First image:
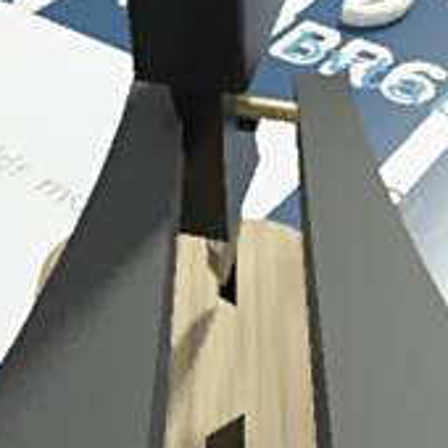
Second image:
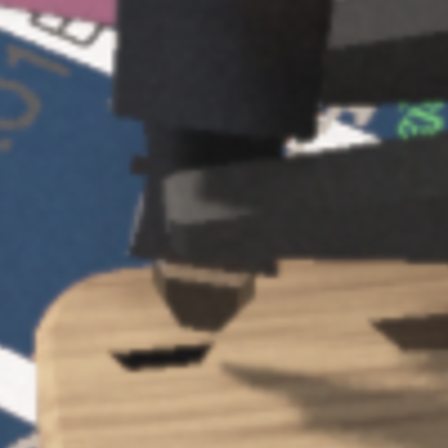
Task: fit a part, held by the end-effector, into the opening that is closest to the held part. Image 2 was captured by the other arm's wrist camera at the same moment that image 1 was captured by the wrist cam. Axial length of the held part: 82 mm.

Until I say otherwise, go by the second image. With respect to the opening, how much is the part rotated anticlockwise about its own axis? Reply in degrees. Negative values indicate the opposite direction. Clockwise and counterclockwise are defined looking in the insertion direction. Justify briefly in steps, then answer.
Across its tip, its midline runs from (174, 323) to (224, 330)
Matched to the opening, that would run from (174, 328) to (224, 325)
So it's rolled about 15° clockwise
=> -15
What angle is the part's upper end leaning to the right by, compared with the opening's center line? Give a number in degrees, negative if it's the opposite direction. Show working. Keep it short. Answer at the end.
Tip at (199, 327)
50 mm back along its center line: (225, 23)
If it were straight, that would be at (208, 18)
The difference has a component of 16.4 px to the right
At about 9.65 px/mm, that's 16.4 / 9.65 = 1.7 mm
Its upper end leans asin(1.7 / 50) = 2° that way, so its tip points to the left
=> 2
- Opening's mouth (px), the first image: (227, 275)
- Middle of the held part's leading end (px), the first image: (225, 270)
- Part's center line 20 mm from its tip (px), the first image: (220, 167)
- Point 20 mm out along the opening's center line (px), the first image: (224, 174)
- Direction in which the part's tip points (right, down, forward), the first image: [0.02, 0.81, 0.58]
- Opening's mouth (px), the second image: (163, 357)
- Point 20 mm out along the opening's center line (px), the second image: (164, 245)
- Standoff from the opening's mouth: 5.2 mm
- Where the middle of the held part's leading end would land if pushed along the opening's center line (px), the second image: (198, 355)
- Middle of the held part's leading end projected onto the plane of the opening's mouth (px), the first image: (225, 296)
